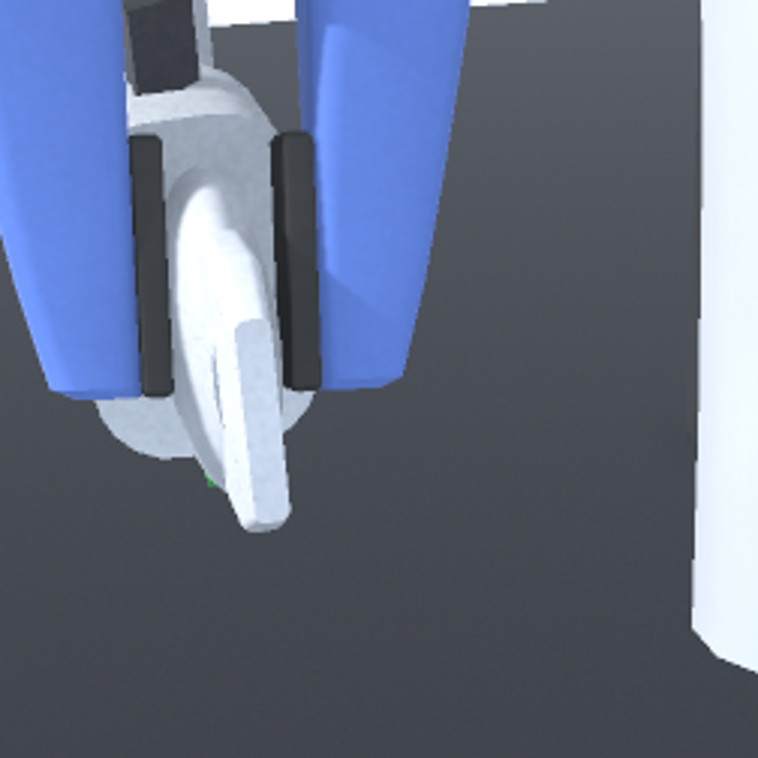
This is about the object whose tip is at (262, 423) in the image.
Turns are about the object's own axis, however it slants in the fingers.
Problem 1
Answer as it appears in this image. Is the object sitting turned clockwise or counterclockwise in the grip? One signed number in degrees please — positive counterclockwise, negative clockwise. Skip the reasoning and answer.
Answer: 7

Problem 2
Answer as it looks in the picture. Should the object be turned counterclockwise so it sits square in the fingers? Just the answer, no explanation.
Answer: No

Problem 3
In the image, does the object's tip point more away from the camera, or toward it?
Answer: Toward
